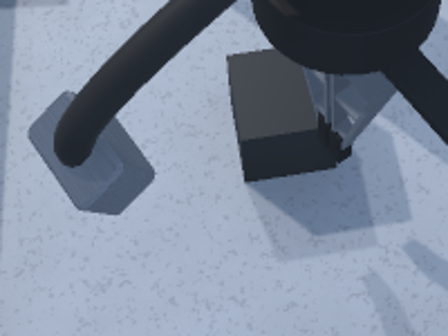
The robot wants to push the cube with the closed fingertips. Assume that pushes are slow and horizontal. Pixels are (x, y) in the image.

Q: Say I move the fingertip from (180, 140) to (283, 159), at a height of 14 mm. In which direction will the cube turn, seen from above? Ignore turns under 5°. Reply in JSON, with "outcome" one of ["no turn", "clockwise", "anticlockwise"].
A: {"outcome": "anticlockwise"}
